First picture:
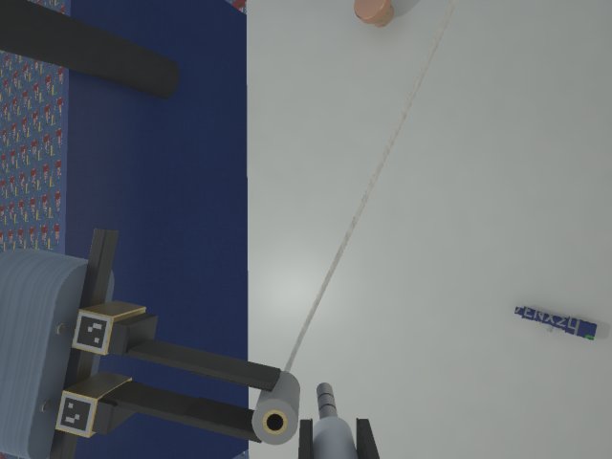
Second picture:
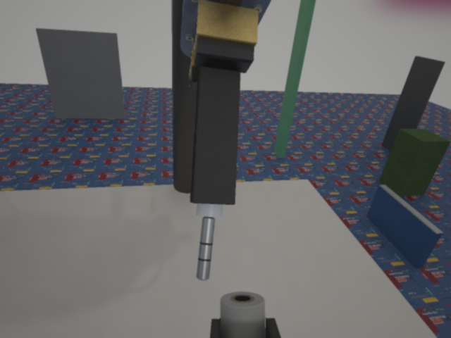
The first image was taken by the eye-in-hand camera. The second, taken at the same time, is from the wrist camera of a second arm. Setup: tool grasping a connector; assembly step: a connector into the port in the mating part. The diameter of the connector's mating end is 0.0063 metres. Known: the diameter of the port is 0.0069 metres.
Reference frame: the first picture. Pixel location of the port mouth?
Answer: (274, 422)
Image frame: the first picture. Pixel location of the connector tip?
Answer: (324, 388)
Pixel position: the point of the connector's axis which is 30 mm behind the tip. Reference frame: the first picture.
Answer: (331, 435)
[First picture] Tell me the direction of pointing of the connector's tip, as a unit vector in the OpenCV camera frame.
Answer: [-0.03, -0.09, 1.00]
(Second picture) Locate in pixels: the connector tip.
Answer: (202, 279)
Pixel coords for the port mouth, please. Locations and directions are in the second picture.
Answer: (242, 298)
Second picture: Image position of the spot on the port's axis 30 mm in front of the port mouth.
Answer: (241, 226)
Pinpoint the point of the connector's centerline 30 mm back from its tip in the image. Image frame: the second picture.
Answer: (209, 216)
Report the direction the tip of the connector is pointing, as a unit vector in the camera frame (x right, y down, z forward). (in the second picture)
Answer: [-0.09, 0.98, -0.16]
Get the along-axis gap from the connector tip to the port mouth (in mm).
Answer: 3.3 mm
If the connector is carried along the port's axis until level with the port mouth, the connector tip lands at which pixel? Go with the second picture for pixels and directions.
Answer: (202, 286)
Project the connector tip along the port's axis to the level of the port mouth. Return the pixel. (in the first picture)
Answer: (323, 385)
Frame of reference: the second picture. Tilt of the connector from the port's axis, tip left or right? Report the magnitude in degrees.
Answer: Left, 6 degrees
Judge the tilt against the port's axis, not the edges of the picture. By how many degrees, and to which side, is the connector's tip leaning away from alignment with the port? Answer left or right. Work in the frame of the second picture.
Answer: 6 degrees, left
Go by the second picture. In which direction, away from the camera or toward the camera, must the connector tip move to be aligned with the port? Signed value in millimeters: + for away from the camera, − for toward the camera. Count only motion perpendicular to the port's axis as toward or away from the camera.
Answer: -17.2
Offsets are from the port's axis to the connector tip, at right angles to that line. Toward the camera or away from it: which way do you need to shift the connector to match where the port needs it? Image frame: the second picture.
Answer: Toward
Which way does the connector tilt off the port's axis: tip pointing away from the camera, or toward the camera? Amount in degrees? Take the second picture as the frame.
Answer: Toward, 3 degrees
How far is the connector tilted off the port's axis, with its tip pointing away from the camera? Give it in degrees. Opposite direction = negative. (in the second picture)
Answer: -3
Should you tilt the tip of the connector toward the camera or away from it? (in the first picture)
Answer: away
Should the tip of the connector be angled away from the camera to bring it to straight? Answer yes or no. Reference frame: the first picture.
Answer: yes
